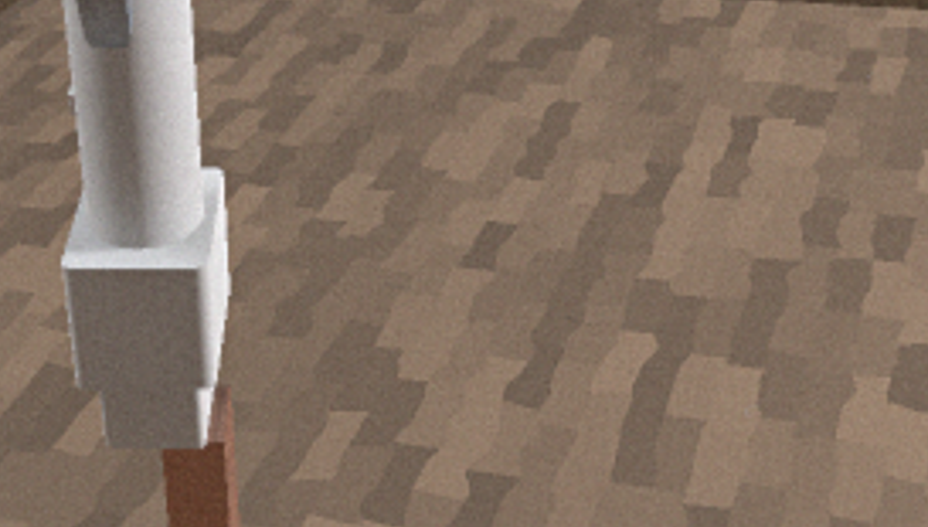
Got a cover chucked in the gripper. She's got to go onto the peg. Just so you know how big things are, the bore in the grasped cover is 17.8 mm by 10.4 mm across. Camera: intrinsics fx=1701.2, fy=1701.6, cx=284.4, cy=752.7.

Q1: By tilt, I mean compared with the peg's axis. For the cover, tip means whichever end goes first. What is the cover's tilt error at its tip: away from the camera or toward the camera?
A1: The tip is off by 2° away from the camera.

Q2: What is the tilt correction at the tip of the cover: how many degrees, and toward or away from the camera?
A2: 2° toward the camera

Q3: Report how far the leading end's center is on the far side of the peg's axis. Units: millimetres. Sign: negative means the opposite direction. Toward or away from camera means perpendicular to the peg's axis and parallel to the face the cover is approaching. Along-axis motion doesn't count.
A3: 1

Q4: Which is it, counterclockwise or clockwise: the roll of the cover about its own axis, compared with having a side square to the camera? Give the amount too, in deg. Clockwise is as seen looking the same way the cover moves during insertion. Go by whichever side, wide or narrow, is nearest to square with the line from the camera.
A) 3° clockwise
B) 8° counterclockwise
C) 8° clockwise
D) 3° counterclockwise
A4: C

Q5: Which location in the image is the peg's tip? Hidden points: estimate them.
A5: (196, 413)

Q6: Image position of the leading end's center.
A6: (162, 409)

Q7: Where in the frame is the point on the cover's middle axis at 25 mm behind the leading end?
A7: (148, 248)

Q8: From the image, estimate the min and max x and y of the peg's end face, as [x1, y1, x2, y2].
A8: [160, 385, 230, 442]

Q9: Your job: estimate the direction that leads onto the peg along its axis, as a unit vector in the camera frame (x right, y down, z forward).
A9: [0.04, 0.76, 0.65]

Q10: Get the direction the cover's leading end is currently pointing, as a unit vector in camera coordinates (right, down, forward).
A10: [0.03, 0.74, 0.68]

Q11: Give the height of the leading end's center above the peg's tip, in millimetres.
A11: 1

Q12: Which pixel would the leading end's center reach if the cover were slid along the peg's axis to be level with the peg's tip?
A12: (162, 413)

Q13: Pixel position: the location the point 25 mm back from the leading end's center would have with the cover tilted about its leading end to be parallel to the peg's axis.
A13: (146, 246)
